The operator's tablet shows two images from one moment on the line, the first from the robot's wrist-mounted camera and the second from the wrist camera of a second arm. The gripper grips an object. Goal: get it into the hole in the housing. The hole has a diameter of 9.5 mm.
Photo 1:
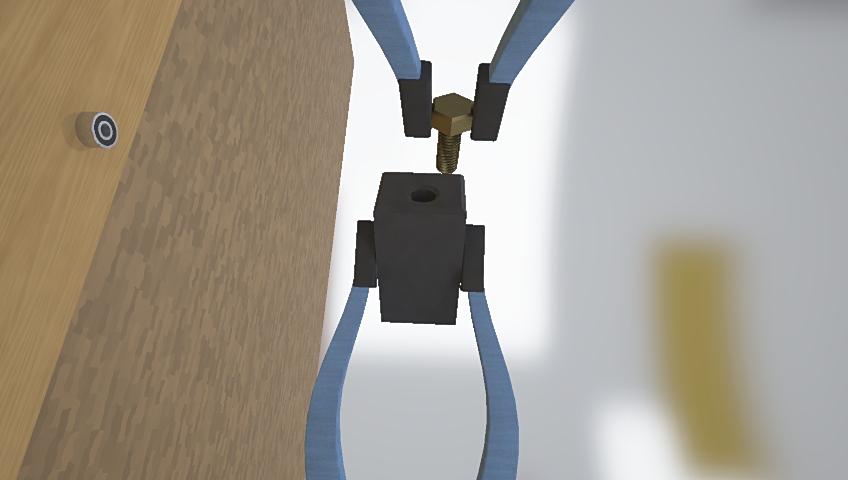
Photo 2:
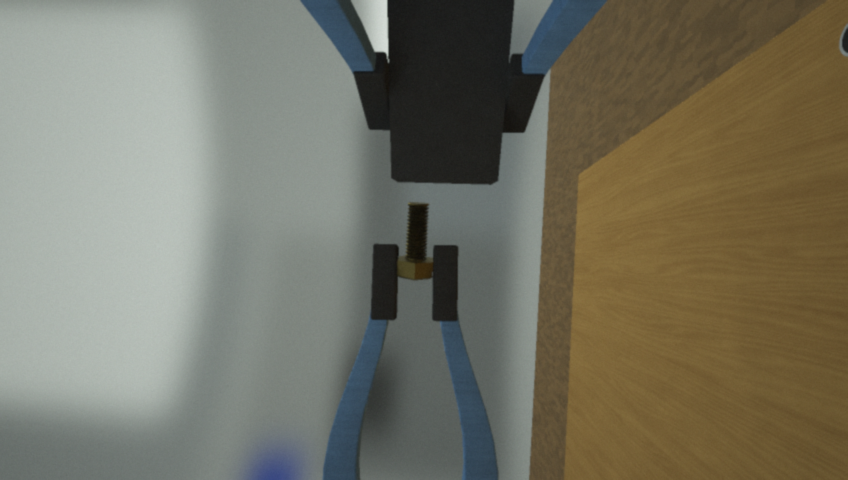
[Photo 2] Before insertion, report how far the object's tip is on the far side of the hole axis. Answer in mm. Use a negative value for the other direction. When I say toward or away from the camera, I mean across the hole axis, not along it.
+1.5

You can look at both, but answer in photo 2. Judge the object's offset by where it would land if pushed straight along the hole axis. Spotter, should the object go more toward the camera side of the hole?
Yes

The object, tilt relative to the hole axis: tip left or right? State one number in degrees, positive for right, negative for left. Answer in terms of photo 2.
+2.1

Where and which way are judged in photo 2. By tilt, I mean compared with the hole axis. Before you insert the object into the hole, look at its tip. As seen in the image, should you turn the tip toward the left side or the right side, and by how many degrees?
The left side, 2.1 degrees

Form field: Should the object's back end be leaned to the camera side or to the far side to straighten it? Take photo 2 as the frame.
The back end should be leaned 16.0° to the far side.
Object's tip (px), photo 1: x=446, y=166
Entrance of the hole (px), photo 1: x=423, y=193
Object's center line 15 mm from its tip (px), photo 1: x=449, y=133
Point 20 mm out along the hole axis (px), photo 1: x=424, y=143
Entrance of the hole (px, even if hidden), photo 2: x=442, y=175
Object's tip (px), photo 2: x=418, y=203
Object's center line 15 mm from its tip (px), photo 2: x=416, y=245
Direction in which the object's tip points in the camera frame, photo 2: [0.05, -0.98, -0.17]
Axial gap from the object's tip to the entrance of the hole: 10.6 mm
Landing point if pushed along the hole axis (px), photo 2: x=418, y=173
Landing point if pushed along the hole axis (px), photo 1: x=444, y=192
